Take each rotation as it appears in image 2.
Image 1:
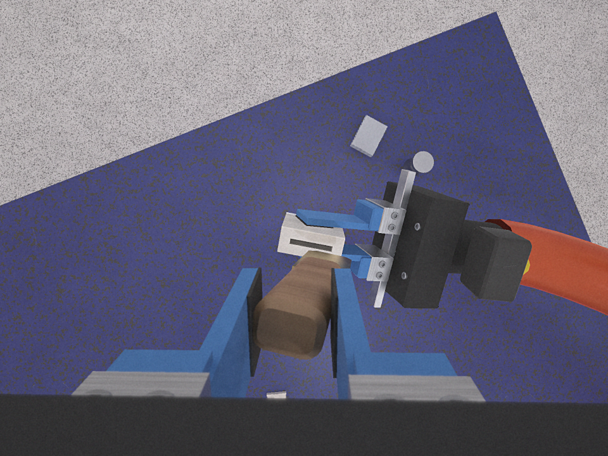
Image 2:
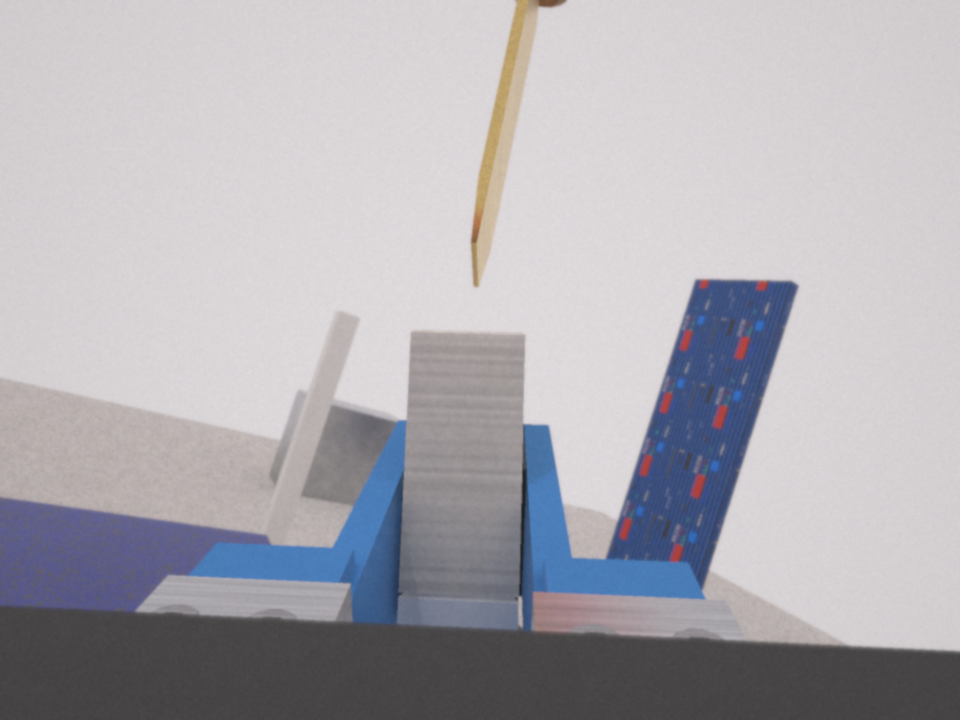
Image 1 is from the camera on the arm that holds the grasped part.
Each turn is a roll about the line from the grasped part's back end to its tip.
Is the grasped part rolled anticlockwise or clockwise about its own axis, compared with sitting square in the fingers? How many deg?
11 degrees anticlockwise
